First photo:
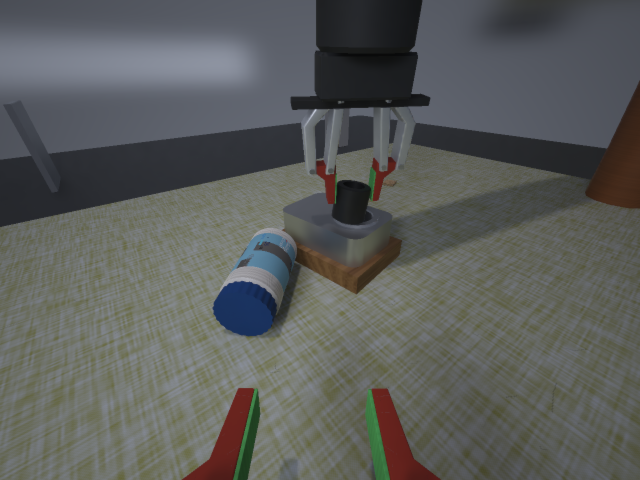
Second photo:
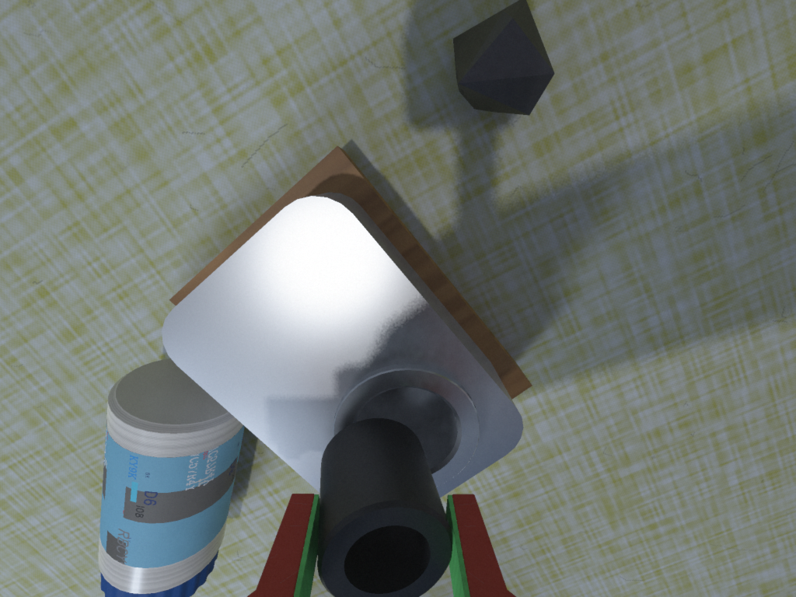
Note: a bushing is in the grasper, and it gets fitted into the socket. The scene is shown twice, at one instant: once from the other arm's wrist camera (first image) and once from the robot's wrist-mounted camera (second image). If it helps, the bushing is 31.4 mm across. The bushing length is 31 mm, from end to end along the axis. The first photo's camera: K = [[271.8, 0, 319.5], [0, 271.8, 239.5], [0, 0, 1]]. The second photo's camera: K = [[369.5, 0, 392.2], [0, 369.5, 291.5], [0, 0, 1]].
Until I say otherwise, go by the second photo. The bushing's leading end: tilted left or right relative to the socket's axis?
left
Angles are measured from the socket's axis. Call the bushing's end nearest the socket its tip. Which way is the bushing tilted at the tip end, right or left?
Left
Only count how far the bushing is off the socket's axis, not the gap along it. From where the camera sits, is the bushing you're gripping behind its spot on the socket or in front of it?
Behind
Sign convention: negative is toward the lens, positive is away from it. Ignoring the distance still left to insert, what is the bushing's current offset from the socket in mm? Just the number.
8
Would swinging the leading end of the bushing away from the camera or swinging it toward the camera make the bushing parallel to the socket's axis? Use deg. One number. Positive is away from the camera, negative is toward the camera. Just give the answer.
-1
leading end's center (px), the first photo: [347, 216]
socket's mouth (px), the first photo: [355, 214]
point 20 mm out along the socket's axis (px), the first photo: [357, 195]
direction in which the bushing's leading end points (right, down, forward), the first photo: [-0.13, 0.87, 0.48]
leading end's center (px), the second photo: [373, 463]
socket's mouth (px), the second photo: [406, 434]
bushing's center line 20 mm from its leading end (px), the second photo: [381, 518]
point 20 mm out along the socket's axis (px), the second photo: [410, 487]
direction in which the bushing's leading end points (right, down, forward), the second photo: [-0.16, -0.27, 0.95]
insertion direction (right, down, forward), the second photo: [-0.01, -0.29, 0.96]
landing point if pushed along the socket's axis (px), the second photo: [373, 457]
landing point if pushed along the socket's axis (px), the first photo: [347, 219]
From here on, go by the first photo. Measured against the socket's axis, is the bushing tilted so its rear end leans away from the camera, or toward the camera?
away
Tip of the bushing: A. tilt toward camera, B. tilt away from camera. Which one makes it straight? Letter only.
B
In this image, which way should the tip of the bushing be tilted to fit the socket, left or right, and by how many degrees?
Right, 8 degrees
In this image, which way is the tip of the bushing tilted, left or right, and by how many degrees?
Left, 8 degrees
